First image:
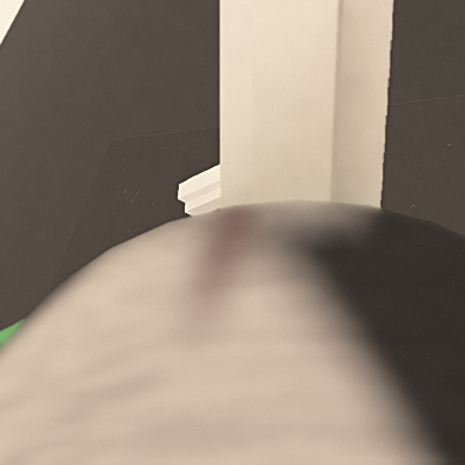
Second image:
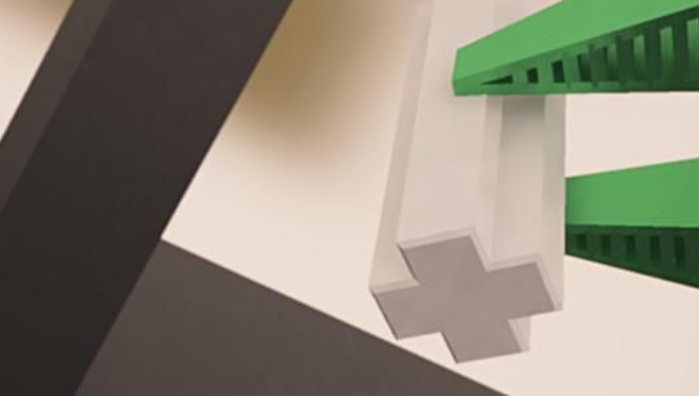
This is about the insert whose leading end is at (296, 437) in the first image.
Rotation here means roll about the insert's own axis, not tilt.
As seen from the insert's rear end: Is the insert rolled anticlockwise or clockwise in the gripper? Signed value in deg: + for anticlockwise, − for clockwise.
-10

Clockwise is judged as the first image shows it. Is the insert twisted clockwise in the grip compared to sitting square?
yes

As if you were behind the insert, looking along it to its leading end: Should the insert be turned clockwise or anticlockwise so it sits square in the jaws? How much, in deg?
anticlockwise, 10°

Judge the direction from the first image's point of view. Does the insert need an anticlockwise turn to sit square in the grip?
yes
